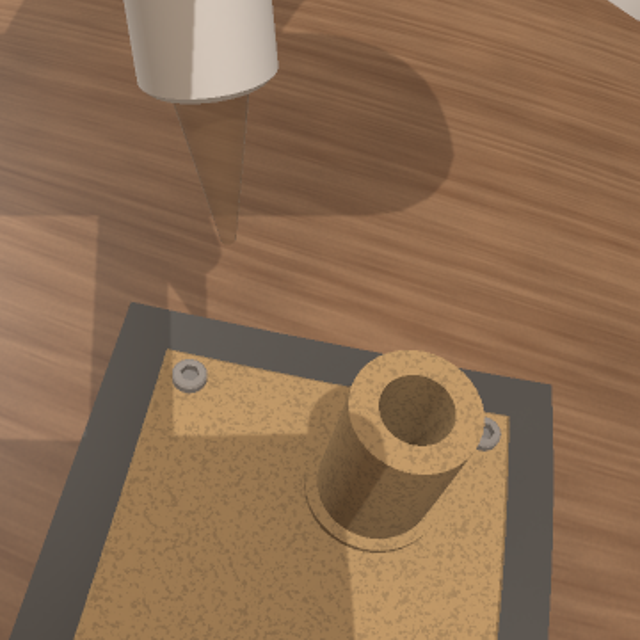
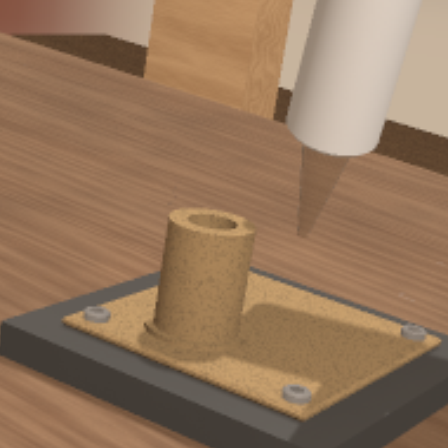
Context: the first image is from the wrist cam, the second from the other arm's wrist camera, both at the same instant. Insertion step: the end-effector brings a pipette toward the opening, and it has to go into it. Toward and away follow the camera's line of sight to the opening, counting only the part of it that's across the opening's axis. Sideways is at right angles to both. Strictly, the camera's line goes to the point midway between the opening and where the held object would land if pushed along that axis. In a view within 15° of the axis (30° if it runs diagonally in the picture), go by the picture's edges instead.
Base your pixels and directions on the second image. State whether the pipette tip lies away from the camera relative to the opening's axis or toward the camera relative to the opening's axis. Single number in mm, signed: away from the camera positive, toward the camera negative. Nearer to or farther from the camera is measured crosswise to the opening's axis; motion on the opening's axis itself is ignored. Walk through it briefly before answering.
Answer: The second image: leading end at (302, 234), opening at (212, 221)
The first image: leading end at (228, 240), opening at (417, 409)
Let g be the gap along the axis, d the offset away from the second image's camera, and s the offset to the right in the second image
s ≈ 19.2 mm
In the second image it looks 0.3 mm out along the axis: 0.96 g + 0.28 d - 0.01 s = 0.3
In the first image it looks -34.4 mm across the axis (right is positive): 0.77 d - 0.64 s = -34.4
Solving: g = 8.9 mm, d = -28.7 mm
Answer: -28.7

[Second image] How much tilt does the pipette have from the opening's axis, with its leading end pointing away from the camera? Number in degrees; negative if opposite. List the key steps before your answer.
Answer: If it were straight, the pipette would be seen about 74° from end-on
It's seen about 55° from end-on
Its top leans 74 - 55 = 19° toward the camera, so its leading end points away from the camera
Answer: 19

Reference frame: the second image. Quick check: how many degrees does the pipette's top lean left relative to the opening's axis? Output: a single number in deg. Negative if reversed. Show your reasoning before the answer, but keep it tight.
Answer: Leading end at (302, 234)
30 mm back along its center line: (338, 107)
If it were straight, that would be at (329, 88)
The difference has a component of 10.7 px right
At about 5.26 px/mm, that's 10.7 / 5.26 = 2.0 mm
Its top leans asin(2.0 / 30) = 4° that way, so its leading end points left
Answer: -4

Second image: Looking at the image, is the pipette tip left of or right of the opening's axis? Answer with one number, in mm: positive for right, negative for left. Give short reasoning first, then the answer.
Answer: Leading end at (302, 234), opening at (212, 221)
Gap along the axis ≈ 8.8 mm
Pushed straight in, it lands at (295, 275)
Its miss has a component of 90.0 px right
Scale that way ≈ 4.69 px/mm
Offset = 90.0 / 4.69 = 19.2 mm
Answer: 19.2

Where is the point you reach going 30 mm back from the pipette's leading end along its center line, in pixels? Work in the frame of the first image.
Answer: (202, 36)

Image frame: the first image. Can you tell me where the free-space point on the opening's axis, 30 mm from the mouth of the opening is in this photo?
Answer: (488, 273)

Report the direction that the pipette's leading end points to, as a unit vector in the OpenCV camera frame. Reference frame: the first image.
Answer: [0.15, 0.86, 0.50]

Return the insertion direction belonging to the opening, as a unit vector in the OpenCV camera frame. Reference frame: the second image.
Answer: [-0.15, 0.94, 0.29]

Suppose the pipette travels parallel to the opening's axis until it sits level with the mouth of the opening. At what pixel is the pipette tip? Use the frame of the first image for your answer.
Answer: (224, 278)
